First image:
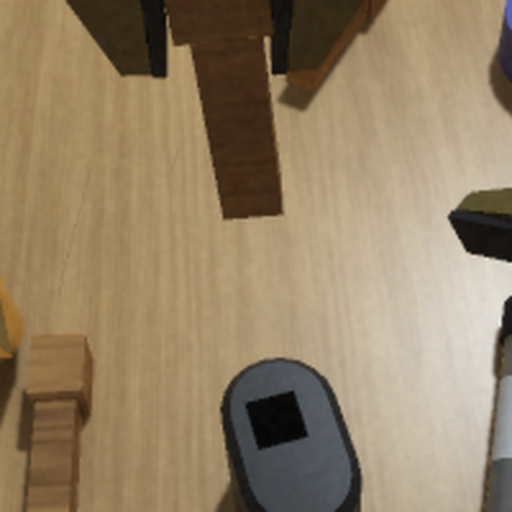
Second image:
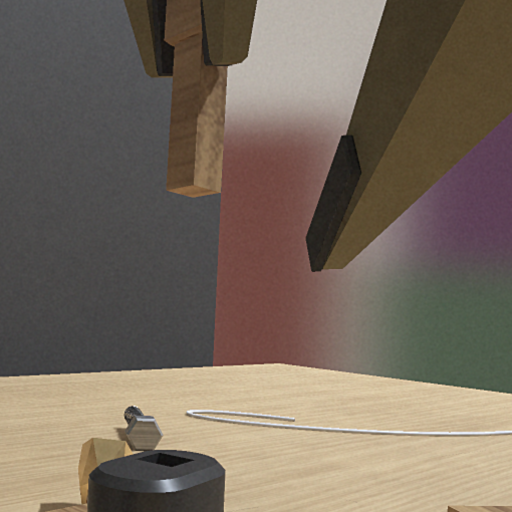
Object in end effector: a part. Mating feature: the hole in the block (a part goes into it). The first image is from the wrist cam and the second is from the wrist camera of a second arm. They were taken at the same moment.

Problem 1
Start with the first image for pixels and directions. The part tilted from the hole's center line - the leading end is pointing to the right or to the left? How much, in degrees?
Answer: 3.1° right

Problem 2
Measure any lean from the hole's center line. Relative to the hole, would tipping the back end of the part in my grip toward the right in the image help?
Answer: Yes

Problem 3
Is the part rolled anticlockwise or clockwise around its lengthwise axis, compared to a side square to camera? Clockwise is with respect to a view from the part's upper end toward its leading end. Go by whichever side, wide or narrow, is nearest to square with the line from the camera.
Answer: Clockwise

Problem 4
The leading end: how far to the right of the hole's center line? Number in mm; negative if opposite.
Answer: -1.2

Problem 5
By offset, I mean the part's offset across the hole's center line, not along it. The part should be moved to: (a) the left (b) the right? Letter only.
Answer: b

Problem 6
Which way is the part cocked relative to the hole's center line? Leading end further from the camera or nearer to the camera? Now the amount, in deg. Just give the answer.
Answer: 4.1° nearer

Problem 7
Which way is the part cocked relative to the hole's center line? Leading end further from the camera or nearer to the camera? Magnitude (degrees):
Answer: 4.1° nearer

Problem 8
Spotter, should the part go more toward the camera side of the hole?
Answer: Yes

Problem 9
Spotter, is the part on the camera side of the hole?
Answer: No

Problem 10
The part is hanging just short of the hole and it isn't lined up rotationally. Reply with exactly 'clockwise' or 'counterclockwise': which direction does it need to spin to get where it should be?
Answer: counterclockwise

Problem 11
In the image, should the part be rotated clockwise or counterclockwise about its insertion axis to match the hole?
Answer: counterclockwise

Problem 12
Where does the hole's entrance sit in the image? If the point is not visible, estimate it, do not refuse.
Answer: (276,419)

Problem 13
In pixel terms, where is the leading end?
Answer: (252,194)

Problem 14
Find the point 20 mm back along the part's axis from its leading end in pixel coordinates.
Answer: (237,100)

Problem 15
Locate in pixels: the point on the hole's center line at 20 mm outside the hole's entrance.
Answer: (272,368)

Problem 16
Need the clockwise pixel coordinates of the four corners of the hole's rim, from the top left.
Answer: (244,403), (293,390), (309,436), (258,450)

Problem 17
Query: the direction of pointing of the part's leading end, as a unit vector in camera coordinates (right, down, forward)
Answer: [0.14, 0.71, 0.69]

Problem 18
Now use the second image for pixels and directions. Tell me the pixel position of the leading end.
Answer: (193,191)

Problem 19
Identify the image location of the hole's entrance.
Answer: (165,459)

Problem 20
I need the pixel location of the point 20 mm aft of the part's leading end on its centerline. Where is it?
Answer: (198,108)

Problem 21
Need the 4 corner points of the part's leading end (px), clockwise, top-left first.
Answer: (165,190), (193,184), (220,192), (192,197)

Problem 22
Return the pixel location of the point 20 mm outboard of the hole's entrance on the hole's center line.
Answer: (169,372)

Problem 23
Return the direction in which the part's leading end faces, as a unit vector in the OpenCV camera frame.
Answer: [-0.07, 1.00, -0.08]

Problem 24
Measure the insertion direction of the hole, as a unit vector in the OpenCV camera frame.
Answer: [-0.05, 1.00, 0.01]

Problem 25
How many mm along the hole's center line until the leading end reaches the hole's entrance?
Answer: 62.5 mm

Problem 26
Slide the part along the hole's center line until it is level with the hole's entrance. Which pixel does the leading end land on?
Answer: (180,455)

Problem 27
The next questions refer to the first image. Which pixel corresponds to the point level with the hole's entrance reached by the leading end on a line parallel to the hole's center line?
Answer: (267,389)
